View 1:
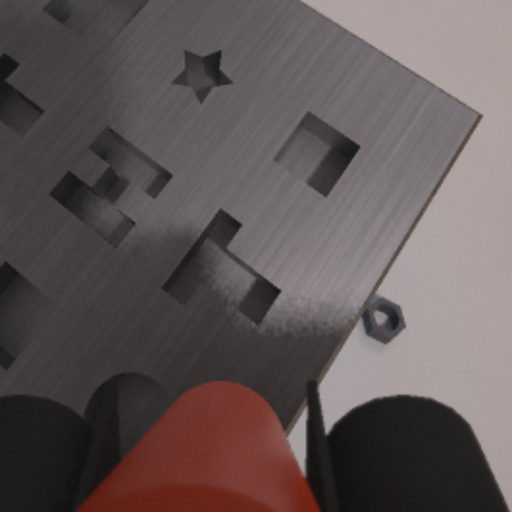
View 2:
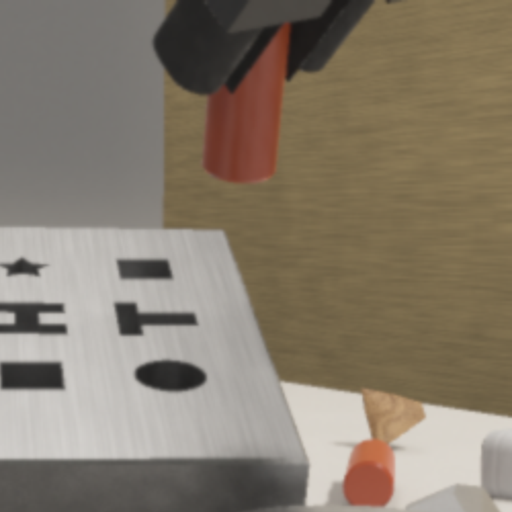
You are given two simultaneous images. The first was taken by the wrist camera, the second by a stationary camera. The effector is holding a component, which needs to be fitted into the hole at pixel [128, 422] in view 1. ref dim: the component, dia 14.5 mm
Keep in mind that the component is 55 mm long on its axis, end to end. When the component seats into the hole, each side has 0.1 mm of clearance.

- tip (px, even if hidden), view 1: (220, 455)
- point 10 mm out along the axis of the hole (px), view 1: (117, 430)
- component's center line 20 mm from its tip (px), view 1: (213, 498)
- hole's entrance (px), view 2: (170, 375)
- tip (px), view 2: (238, 172)
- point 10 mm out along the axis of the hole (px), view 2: (173, 330)
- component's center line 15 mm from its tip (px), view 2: (244, 97)
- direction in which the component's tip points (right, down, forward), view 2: [-0.08, 0.86, 0.50]
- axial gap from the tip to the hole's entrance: 39.2 mm
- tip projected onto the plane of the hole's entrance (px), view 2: (225, 354)
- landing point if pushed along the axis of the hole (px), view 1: (226, 417)

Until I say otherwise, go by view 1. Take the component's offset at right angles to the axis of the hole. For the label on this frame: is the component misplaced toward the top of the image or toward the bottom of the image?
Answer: Top

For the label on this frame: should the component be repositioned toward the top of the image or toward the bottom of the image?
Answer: Bottom

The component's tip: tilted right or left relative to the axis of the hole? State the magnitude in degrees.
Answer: 0.0 deg
